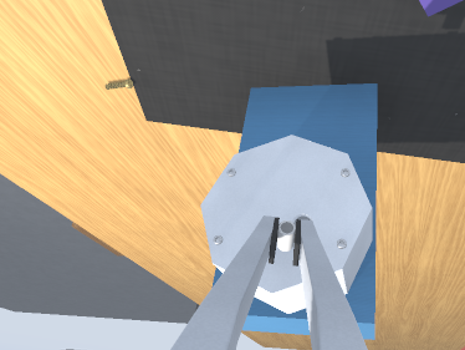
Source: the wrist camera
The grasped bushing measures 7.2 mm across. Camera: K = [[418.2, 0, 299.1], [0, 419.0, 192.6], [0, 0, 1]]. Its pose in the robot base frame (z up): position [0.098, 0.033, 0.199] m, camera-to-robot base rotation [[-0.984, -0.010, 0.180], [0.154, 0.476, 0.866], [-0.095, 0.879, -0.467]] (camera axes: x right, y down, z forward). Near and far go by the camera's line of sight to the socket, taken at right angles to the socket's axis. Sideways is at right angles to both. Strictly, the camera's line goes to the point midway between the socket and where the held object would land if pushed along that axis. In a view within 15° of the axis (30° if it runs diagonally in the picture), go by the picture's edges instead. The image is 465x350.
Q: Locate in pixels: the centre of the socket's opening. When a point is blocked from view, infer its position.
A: [302, 223]

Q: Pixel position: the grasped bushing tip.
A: [285, 244]

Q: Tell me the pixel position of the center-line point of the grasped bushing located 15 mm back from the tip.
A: [287, 228]

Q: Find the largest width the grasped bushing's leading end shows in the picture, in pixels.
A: 16 px

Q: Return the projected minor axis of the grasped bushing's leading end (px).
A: 15 px

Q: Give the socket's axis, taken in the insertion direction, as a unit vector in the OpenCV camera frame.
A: [0.15, 0.48, 0.87]

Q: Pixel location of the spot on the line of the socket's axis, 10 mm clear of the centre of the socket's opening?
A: [298, 214]

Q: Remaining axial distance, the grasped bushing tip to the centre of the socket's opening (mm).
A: 3.6 mm

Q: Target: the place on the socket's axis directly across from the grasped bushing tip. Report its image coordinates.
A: [301, 220]

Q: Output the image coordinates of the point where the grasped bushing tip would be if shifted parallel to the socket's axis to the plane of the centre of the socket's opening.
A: [286, 247]

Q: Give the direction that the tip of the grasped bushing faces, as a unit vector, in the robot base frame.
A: [0.22, 0.97, 0.09]

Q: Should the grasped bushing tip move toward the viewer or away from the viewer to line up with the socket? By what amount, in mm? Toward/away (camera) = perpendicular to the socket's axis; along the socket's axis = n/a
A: Away, 7.8 mm

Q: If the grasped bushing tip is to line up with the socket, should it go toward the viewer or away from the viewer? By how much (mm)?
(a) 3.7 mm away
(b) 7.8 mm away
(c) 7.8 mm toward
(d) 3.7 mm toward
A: b

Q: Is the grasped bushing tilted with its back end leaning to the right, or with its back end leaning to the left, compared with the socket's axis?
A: Right

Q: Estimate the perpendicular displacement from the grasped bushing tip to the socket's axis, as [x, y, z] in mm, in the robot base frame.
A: [-6.0, 0.0, -11.8]

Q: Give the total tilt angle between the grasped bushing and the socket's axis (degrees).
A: 14°
